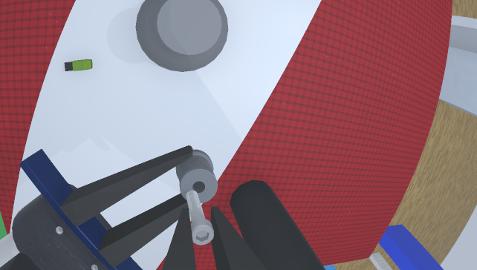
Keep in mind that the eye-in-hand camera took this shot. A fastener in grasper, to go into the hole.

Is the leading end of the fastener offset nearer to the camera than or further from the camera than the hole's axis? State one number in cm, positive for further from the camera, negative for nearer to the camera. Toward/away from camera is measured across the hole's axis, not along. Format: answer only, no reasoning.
0.3
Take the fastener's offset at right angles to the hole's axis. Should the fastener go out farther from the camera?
No
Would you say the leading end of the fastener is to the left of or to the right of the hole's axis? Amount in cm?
left, 0.4 cm
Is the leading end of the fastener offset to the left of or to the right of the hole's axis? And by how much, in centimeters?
left, 0.4 cm
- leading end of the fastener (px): (191, 195)
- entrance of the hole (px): (198, 187)
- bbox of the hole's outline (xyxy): [192, 181, 205, 192]
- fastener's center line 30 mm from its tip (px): (200, 227)
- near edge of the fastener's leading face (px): (190, 190)
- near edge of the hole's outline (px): (197, 181)
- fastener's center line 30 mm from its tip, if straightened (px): (197, 228)
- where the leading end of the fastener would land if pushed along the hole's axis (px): (191, 194)
